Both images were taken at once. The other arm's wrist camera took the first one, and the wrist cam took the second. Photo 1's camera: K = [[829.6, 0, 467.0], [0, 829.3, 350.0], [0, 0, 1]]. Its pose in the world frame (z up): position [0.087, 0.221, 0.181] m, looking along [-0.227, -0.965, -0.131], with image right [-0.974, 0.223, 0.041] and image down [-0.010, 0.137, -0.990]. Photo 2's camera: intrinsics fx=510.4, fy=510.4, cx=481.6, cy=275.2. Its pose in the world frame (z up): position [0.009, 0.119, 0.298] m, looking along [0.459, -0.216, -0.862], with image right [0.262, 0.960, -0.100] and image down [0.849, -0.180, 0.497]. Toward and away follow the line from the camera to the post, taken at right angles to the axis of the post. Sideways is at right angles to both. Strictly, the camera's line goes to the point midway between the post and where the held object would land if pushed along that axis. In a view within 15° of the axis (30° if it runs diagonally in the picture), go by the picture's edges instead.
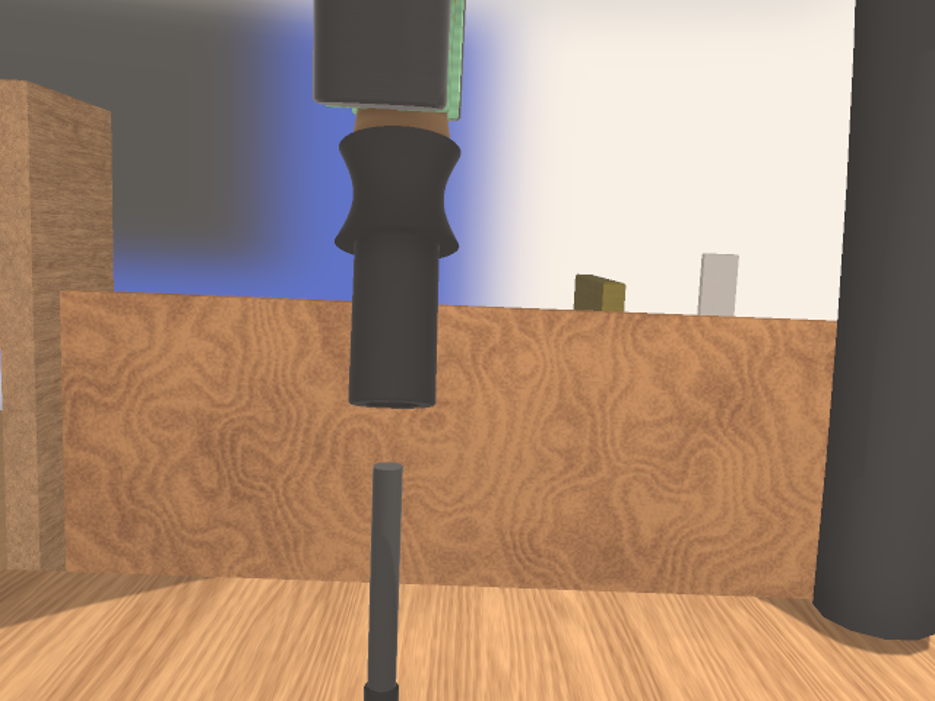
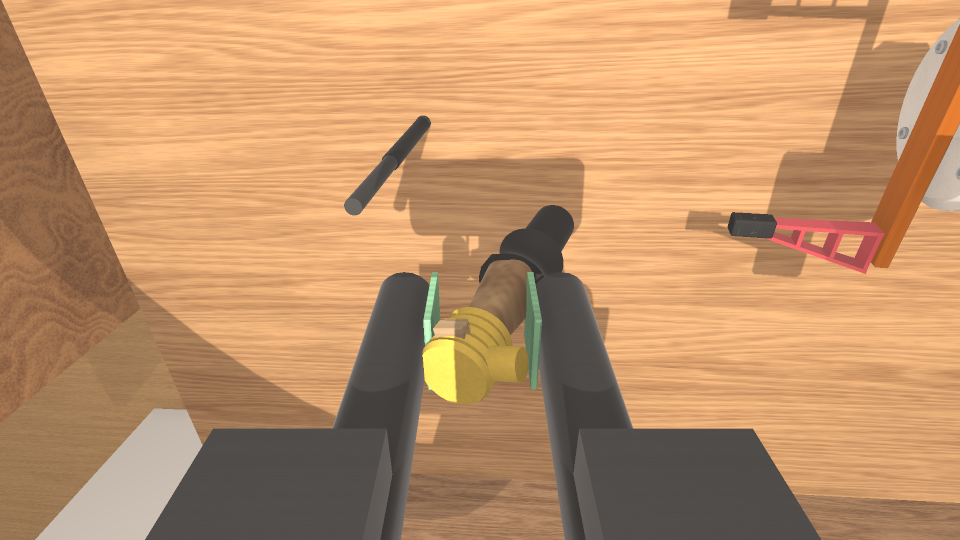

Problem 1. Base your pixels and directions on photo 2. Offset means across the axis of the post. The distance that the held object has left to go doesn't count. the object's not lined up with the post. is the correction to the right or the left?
to the left

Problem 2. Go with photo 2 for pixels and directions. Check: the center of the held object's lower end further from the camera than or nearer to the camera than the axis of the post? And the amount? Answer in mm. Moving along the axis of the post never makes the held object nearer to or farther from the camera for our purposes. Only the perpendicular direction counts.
nearer, 37.0 mm

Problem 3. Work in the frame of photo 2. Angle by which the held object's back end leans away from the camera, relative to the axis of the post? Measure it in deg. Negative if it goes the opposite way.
+9

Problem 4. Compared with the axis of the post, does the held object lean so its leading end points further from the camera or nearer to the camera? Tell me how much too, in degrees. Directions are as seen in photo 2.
nearer, 9°

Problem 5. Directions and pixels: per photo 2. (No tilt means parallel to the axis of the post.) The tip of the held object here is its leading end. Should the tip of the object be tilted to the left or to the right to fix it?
The tip should be tilted to the left.

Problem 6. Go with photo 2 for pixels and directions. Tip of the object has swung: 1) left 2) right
2

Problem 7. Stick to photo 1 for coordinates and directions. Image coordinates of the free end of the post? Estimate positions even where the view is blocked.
(388, 466)

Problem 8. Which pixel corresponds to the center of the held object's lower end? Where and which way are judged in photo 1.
(391, 404)

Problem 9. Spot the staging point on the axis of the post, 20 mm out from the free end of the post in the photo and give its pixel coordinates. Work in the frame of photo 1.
(390, 379)

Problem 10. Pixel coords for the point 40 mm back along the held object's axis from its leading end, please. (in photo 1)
(400, 128)

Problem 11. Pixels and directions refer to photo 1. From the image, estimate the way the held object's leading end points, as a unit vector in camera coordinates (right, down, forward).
[-0.02, 0.99, -0.16]

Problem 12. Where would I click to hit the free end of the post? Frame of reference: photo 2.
(353, 206)

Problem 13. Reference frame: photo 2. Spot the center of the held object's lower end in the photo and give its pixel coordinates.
(554, 223)

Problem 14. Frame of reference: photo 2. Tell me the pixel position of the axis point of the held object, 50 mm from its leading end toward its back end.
(491, 317)

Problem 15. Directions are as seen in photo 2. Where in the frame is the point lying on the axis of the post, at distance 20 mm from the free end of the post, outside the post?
(334, 229)

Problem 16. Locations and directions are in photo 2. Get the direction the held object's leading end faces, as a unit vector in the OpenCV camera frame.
[0.38, -0.49, 0.78]

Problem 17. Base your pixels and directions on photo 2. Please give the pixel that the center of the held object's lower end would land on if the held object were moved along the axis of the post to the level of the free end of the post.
(552, 189)

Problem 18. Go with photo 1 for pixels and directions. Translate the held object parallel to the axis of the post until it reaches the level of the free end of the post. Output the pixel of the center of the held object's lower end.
(385, 605)

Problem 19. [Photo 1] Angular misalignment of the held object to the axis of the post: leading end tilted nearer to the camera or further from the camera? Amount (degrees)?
nearer, 17°
